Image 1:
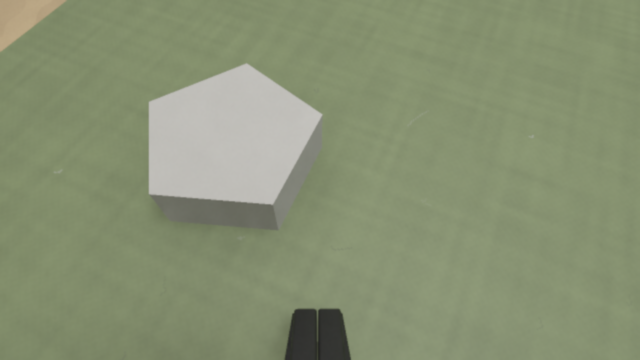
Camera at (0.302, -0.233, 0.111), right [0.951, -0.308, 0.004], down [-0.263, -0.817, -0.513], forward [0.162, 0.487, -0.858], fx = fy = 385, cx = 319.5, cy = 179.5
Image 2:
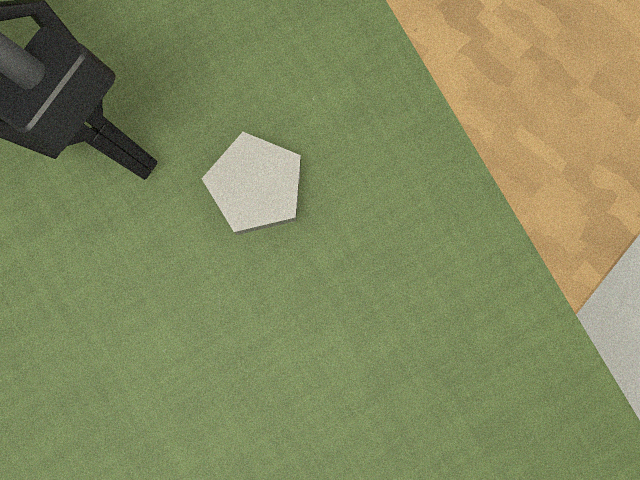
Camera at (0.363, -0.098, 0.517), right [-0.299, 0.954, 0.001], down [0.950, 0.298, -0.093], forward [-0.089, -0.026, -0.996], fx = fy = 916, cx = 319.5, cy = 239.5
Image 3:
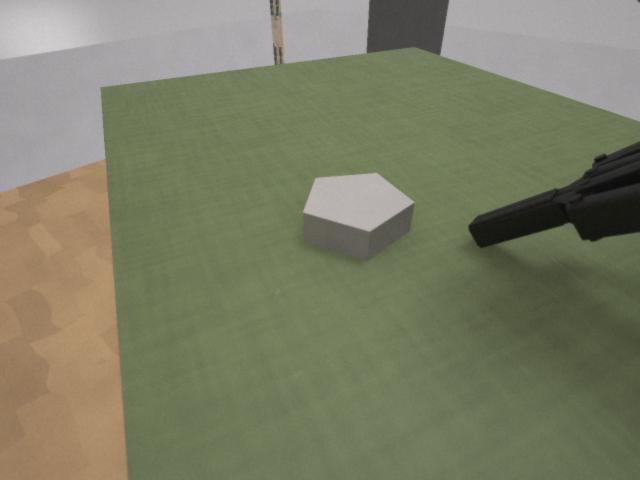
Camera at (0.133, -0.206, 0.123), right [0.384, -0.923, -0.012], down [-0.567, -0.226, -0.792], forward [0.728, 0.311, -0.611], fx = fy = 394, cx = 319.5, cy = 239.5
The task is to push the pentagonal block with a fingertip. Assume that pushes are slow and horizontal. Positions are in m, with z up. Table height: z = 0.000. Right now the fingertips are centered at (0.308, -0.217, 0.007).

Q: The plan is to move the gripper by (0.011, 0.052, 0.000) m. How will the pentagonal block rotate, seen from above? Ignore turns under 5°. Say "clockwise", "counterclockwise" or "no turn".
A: counterclockwise
